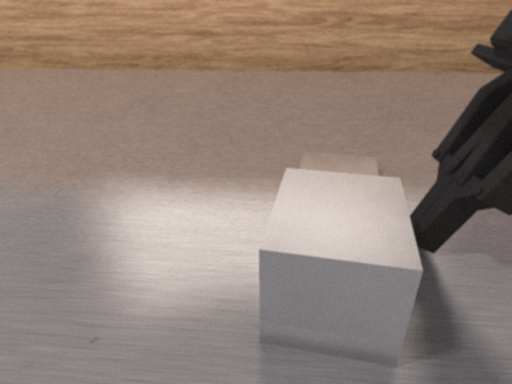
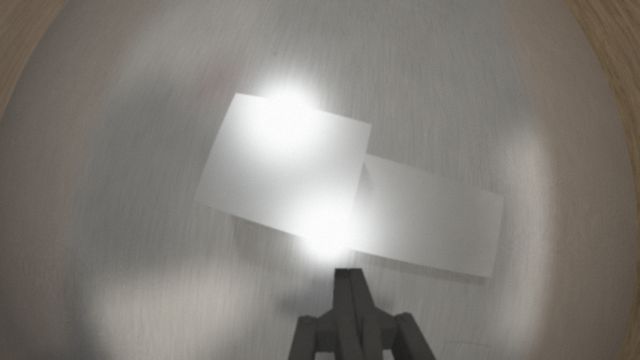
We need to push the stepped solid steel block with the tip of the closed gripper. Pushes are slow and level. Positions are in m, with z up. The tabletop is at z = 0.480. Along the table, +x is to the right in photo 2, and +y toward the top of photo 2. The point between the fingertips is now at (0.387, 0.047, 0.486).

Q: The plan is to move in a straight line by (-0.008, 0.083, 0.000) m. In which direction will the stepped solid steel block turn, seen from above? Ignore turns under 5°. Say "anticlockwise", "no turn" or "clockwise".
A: anticlockwise
